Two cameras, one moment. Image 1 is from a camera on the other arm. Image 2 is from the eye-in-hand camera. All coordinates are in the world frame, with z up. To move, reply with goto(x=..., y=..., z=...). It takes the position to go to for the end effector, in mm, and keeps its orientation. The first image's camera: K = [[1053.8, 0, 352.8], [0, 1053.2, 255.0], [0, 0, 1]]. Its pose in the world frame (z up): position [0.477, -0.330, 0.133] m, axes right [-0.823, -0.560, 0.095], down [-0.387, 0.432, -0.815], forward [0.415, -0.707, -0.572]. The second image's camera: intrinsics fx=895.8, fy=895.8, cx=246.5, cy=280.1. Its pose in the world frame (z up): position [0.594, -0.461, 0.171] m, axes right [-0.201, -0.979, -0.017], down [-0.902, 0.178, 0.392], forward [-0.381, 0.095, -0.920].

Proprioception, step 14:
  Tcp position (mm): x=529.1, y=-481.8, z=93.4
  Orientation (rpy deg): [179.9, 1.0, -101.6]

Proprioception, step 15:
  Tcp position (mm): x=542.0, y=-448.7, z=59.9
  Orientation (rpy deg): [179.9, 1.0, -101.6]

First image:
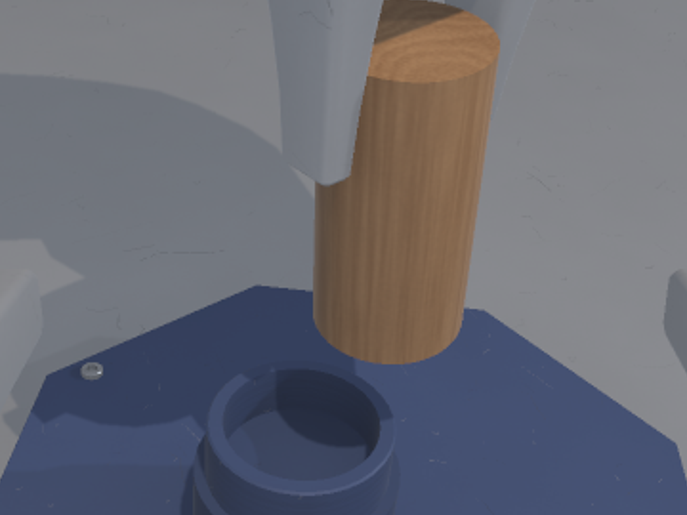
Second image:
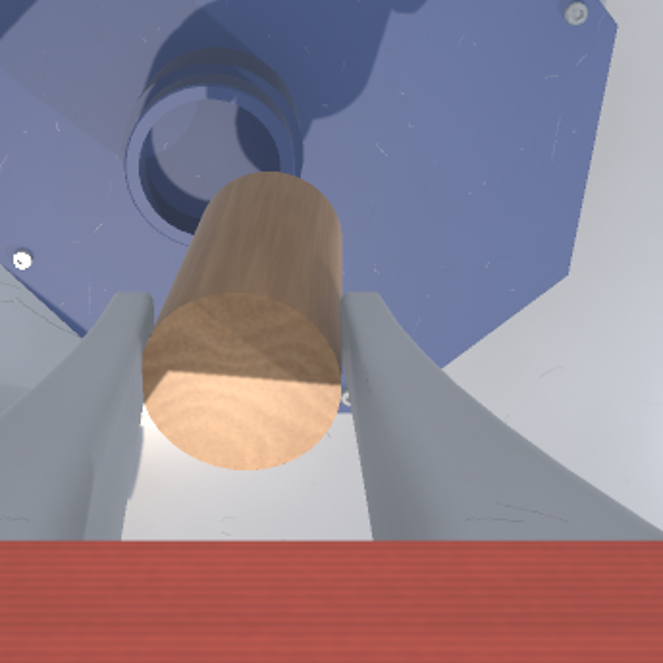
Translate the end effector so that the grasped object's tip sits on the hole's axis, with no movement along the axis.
goto(x=550.2, y=-438.6, z=59.9)
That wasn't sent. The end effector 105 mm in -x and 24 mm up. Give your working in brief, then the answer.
Now at x=542.0, y=-448.7, z=59.9
Move by x=-105.0, y=0.0, z=24.0
x: 542.0 - 105.0 = 437.0
y: -448.7 + 0.0 = -448.7
z: 59.9 + 24.0 = 83.9
=> goto(x=437.0, y=-448.7, z=83.9)
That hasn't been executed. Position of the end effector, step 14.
x=529.1, y=-481.8, z=93.4
